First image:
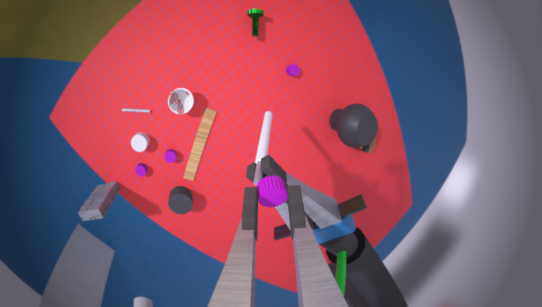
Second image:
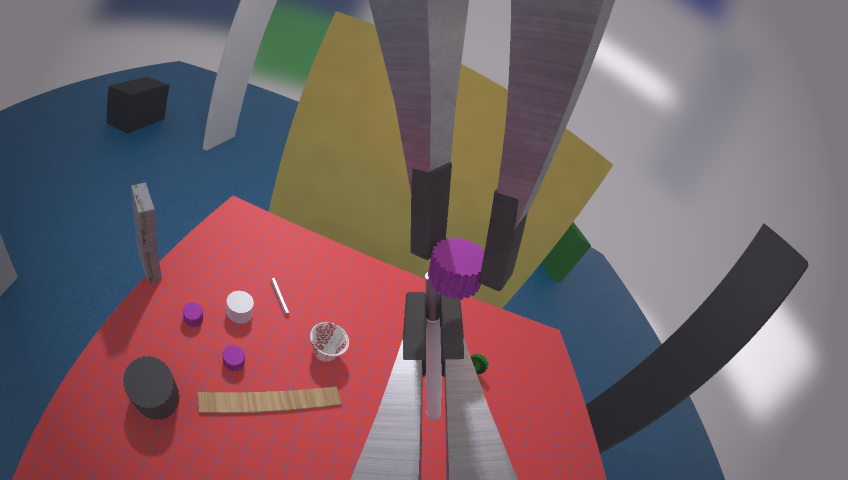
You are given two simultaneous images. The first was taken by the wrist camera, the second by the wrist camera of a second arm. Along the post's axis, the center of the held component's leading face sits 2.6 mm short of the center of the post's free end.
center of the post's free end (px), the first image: (257, 183)
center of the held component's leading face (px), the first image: (270, 185)
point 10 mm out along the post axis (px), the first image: (255, 192)
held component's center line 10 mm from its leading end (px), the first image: (272, 194)
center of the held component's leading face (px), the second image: (454, 279)
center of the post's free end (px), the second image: (432, 275)
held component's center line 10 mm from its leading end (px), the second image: (459, 261)
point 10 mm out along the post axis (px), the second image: (432, 257)
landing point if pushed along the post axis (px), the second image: (454, 283)
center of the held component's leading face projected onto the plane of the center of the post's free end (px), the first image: (270, 183)
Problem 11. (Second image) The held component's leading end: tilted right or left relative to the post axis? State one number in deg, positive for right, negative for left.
-10
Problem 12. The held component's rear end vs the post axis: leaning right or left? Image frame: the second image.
right
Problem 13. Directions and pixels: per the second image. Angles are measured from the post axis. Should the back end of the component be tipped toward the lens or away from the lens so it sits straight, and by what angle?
Away from the lens, 8°
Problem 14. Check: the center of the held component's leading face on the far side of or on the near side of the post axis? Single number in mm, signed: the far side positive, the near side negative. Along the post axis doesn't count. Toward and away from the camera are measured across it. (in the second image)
-6
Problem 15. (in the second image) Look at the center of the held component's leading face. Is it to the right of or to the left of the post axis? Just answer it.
right
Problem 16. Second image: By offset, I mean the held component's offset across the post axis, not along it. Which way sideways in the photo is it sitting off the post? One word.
right
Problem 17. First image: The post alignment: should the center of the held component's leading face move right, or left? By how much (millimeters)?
left, 11 mm
